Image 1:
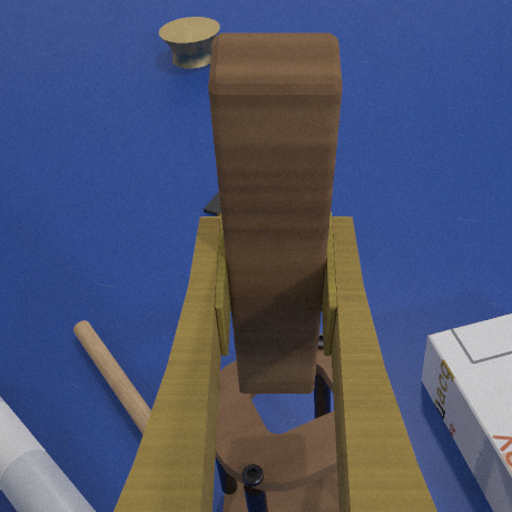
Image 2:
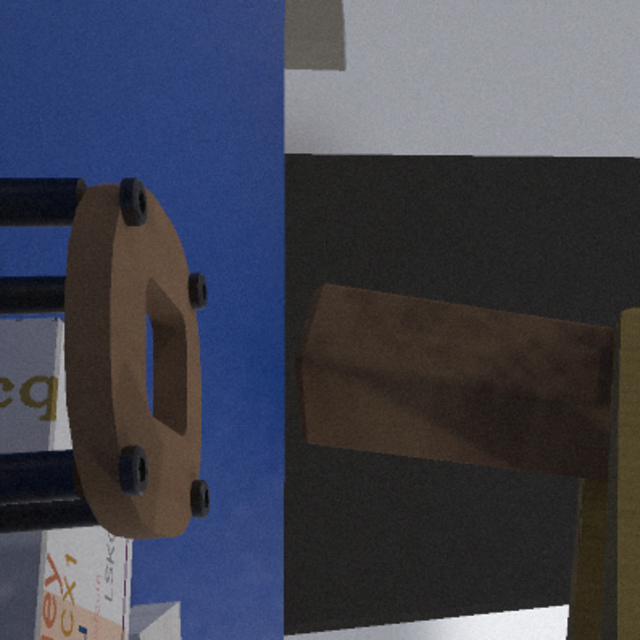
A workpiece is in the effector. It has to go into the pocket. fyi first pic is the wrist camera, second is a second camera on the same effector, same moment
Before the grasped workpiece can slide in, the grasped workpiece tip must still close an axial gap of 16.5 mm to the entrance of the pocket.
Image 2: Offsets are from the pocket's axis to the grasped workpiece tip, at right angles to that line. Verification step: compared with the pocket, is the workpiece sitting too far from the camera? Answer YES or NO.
NO
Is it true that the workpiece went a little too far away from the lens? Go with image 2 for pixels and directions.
No
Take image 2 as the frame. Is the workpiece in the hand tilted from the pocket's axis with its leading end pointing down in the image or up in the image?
up
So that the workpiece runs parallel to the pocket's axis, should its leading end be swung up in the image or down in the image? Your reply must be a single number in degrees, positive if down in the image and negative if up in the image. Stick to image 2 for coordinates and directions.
+10.9
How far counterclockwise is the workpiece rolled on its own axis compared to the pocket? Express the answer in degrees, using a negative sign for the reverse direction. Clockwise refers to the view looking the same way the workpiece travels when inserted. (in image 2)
-25.2
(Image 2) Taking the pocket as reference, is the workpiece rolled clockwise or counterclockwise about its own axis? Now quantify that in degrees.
clockwise, 25.2°
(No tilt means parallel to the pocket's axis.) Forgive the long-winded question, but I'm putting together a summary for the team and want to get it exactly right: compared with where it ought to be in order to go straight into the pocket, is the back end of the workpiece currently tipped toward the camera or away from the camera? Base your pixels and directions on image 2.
Toward
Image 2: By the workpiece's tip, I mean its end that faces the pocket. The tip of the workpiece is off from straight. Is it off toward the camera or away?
away
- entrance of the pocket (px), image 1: (295, 397)
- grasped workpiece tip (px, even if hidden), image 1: (276, 370)
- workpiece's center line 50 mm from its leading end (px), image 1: (276, 241)
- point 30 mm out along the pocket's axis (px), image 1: (290, 317)
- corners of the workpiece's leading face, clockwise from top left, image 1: (244, 350), (308, 350), (309, 391), (243, 391)
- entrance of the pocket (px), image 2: (168, 360)
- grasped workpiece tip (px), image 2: (308, 363)
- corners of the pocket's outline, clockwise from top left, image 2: (145, 269), (186, 318), (187, 440), (146, 412)
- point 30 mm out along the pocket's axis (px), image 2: (422, 350)
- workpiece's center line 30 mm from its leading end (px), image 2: (556, 398)
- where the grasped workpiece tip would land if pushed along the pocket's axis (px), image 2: (157, 370)
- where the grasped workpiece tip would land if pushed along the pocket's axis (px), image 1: (280, 412)
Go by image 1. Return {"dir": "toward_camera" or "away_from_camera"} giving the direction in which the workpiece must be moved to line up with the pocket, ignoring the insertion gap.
{"dir": "away_from_camera"}
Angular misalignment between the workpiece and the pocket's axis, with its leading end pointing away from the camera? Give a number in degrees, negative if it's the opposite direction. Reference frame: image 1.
+11.5
